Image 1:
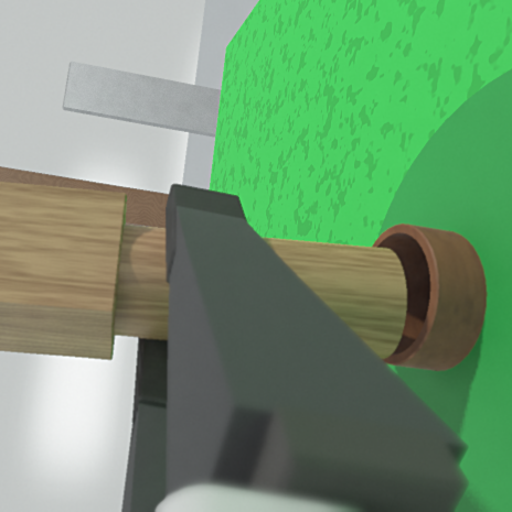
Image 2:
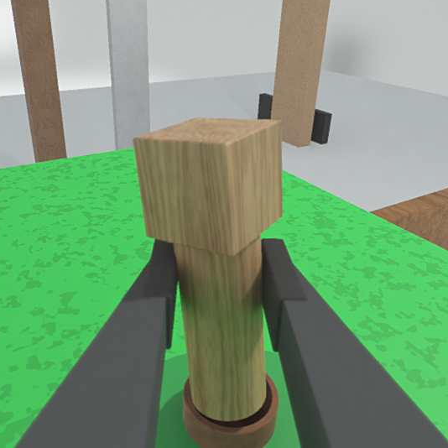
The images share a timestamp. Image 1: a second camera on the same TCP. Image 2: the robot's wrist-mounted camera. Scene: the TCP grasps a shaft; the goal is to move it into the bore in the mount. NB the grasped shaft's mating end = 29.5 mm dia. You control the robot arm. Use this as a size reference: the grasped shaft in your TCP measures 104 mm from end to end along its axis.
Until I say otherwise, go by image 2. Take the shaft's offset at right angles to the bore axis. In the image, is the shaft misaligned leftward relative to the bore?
Yes
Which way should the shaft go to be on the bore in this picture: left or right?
right
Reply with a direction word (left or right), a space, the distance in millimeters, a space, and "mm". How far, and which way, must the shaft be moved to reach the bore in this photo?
right 1.0 mm
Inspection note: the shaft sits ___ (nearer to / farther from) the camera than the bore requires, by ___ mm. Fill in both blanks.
Nearer to, 4.0 mm
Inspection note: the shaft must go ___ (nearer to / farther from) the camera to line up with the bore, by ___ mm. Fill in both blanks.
Farther from, 4.0 mm
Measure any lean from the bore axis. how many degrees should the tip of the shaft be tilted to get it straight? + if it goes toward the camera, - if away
-5°
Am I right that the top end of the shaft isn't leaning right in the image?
Yes
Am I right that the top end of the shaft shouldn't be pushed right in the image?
No
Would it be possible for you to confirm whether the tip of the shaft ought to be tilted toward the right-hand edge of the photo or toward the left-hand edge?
It ought to be tilted toward the left-hand edge.
